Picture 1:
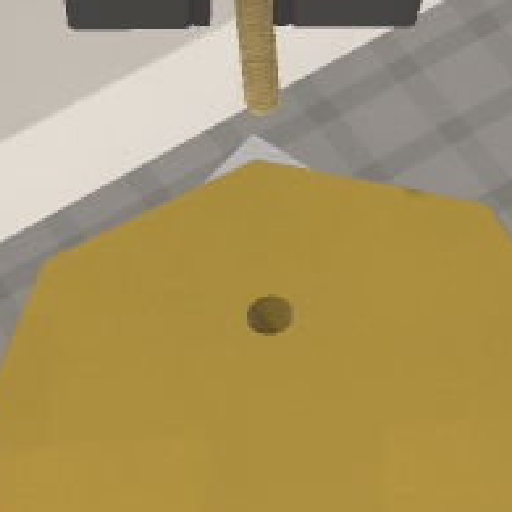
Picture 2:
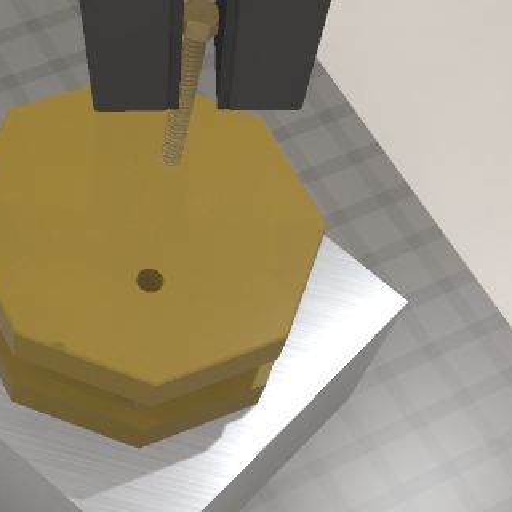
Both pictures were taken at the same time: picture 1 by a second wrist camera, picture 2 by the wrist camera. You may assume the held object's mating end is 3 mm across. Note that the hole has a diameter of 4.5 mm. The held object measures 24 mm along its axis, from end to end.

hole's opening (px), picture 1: (269, 315)
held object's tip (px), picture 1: (262, 100)
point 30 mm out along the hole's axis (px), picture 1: (248, 97)
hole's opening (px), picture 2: (150, 280)
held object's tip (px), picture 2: (170, 160)
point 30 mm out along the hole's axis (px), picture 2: (179, 152)
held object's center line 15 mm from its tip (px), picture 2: (188, 72)
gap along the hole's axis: 28.8 mm
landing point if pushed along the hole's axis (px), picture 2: (143, 282)
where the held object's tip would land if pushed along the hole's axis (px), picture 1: (281, 310)
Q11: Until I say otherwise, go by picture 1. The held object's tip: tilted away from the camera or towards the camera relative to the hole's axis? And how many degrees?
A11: 4° away
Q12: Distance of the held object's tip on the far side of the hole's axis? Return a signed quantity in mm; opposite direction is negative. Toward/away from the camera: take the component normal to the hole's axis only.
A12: 0.5
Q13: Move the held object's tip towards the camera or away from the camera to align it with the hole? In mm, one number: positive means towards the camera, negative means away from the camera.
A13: 0.5
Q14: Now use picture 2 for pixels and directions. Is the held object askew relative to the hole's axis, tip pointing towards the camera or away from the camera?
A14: towards
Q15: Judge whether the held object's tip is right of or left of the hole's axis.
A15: left
